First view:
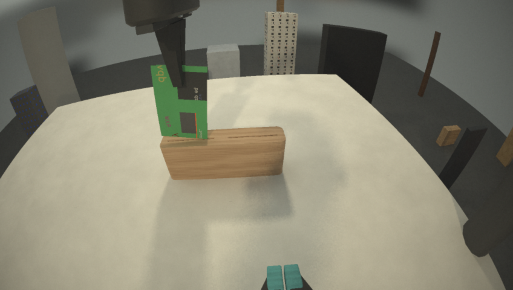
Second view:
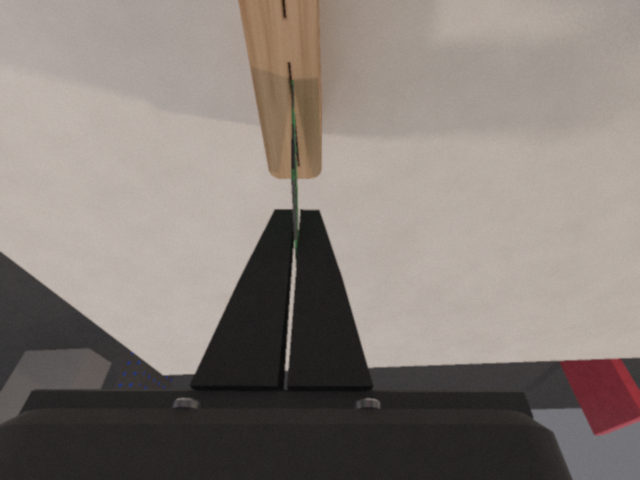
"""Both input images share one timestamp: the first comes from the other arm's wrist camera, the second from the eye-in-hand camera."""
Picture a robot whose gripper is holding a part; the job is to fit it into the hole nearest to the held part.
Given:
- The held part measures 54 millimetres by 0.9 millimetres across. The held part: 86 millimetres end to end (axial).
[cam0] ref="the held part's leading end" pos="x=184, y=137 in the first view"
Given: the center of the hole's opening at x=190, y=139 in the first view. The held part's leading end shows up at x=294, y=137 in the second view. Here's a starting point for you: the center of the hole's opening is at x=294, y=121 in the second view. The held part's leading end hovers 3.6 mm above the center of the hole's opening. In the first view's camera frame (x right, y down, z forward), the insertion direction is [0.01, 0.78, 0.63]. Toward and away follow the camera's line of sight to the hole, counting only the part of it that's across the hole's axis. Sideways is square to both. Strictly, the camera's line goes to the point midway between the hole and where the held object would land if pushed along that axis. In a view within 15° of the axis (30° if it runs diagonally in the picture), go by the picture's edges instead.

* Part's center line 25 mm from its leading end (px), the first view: x=182, y=119
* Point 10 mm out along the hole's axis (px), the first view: x=188, y=132
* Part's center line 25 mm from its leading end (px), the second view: x=295, y=161
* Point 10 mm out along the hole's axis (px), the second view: x=293, y=132
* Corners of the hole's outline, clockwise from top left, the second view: x=287, y=65, x=290, y=65, x=299, y=165, x=297, y=165
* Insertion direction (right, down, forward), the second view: [-0.01, -0.75, 0.66]
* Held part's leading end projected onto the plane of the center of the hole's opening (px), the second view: x=295, y=133
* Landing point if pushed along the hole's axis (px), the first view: x=184, y=139
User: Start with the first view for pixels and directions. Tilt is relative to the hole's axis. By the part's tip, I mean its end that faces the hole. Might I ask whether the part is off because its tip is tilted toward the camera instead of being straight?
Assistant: No
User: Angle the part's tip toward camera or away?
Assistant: toward
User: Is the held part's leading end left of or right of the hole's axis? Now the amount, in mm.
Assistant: 6 mm left
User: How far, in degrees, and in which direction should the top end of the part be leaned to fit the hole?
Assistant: 6° to the left
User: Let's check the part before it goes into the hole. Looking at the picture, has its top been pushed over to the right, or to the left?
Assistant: Right
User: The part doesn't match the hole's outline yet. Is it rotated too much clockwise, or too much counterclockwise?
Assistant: It's rotated too much clockwise.
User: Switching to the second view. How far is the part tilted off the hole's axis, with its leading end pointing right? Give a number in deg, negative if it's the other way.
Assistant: -3
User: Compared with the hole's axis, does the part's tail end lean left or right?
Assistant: Right
